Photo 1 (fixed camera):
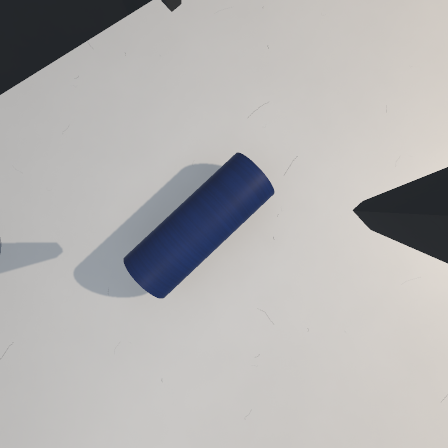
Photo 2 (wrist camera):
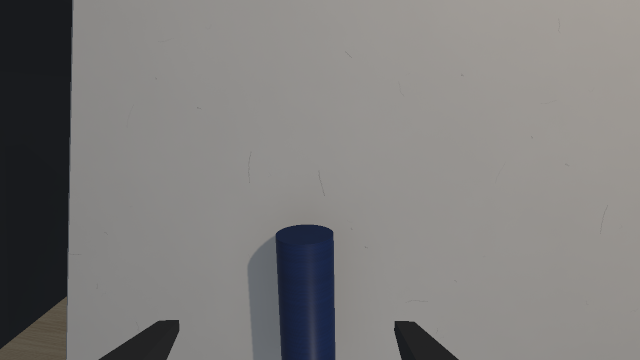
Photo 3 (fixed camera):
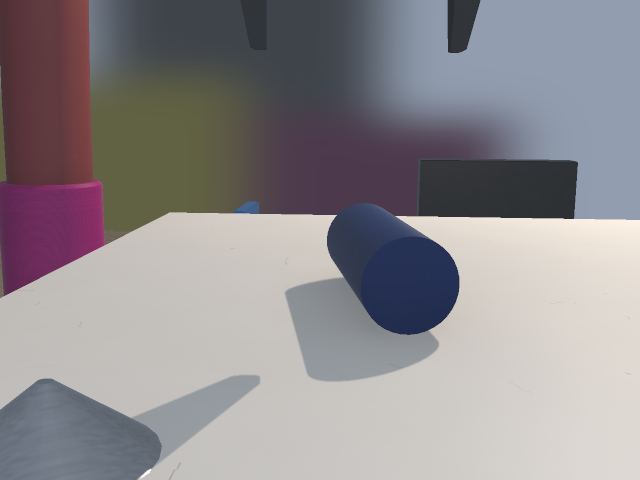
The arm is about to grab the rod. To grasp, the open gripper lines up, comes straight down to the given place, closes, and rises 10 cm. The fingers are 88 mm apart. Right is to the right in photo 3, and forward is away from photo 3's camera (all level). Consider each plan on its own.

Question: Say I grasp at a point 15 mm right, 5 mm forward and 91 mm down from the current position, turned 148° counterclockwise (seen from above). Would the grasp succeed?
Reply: No.

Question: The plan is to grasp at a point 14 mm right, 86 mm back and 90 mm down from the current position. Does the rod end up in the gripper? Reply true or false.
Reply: true

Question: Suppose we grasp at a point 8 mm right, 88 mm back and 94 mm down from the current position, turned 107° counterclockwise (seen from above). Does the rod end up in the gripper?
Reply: No

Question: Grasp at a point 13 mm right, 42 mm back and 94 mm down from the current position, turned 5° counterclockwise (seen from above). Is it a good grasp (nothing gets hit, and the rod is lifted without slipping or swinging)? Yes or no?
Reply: Yes

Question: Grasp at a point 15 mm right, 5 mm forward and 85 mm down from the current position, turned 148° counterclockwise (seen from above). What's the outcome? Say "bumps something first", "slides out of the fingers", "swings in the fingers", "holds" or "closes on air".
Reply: slides out of the fingers

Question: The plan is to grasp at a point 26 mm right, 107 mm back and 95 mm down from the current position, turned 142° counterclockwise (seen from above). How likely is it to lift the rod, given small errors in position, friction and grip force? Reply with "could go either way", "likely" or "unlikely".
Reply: unlikely

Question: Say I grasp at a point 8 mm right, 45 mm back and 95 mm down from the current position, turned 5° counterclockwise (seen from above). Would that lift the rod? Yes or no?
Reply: Yes

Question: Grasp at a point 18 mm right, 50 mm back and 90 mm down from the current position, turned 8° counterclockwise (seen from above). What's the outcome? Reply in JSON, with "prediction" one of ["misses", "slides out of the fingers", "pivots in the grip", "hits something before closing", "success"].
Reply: {"prediction": "success"}

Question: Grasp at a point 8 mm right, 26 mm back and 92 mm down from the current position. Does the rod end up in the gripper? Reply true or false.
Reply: true

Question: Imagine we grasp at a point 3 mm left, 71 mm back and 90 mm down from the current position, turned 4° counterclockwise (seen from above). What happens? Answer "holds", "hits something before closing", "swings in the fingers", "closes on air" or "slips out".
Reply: holds
